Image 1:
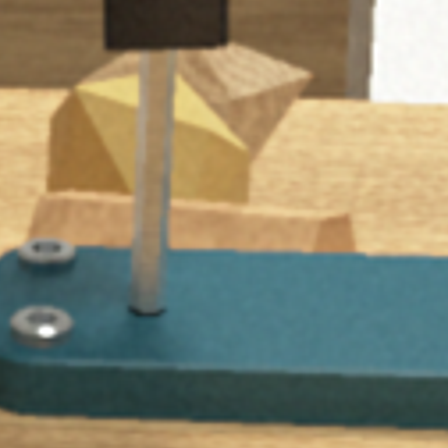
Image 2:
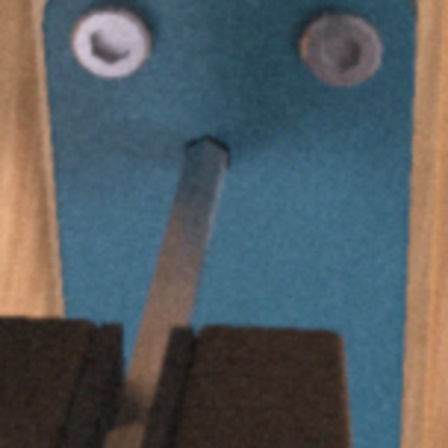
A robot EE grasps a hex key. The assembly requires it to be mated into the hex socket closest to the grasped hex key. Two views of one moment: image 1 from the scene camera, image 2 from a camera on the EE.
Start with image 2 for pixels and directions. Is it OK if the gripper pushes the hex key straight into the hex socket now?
Yes. It's lined up and straight, so guide it straight in.
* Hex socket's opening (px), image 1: (146, 309)
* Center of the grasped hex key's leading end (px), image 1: (147, 307)
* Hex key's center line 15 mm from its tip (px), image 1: (153, 164)
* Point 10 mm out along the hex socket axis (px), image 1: (150, 214)
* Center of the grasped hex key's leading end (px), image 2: (206, 158)
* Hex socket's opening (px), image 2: (207, 156)
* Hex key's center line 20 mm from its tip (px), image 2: (172, 300)
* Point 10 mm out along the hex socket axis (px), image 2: (191, 222)
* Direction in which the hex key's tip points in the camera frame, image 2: [0.07, -0.52, 0.85]
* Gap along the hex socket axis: 0.2 mm
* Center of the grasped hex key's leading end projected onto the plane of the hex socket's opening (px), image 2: (207, 157)
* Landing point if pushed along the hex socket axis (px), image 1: (147, 309)
